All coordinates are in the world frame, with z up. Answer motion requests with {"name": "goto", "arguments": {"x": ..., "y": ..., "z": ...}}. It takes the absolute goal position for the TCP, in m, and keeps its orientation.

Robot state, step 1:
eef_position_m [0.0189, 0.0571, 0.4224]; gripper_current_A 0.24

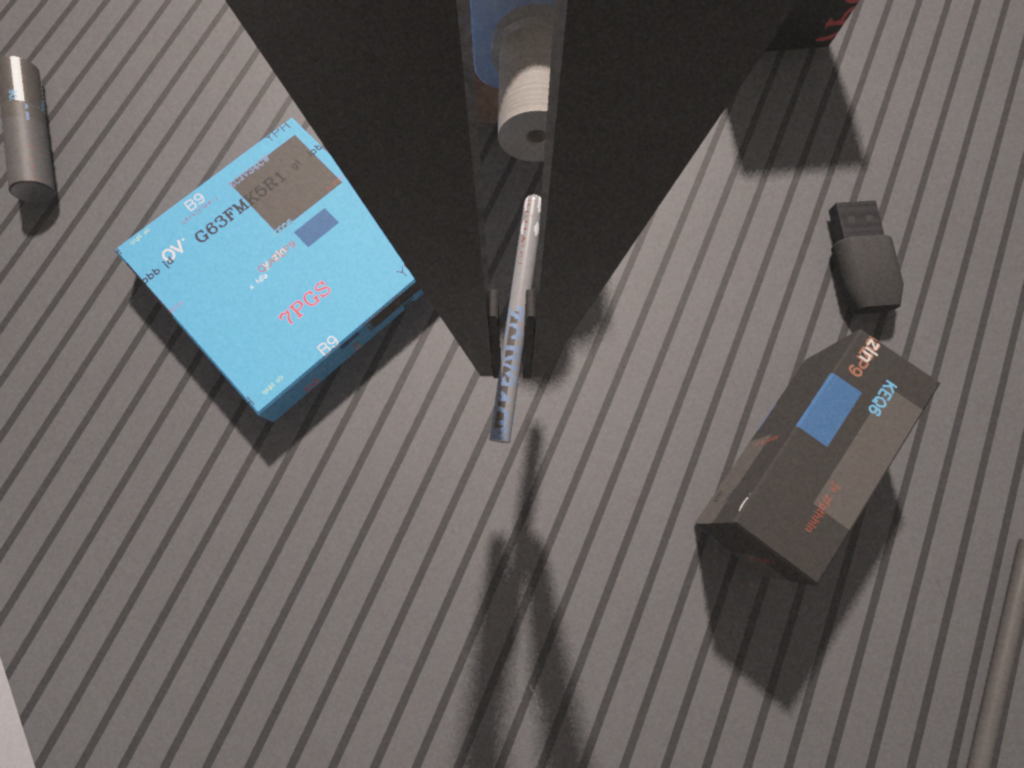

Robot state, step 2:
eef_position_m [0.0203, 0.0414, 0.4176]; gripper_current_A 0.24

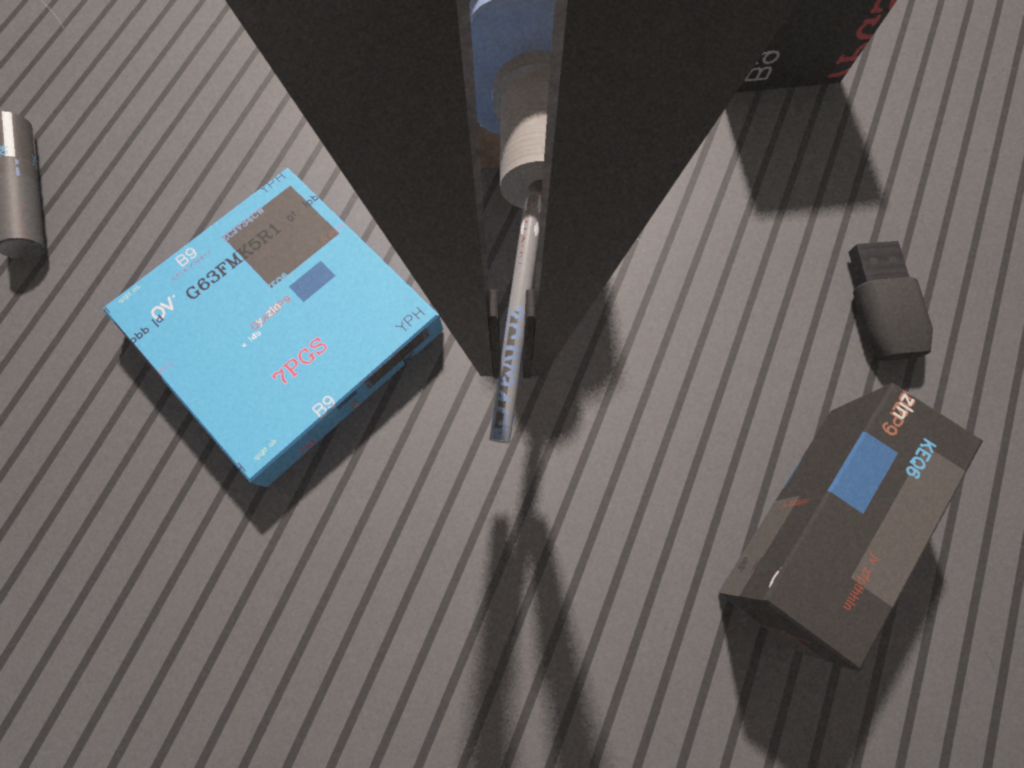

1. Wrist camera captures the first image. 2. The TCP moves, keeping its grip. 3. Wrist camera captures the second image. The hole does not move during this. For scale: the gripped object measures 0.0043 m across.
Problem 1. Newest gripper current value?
0.24 A
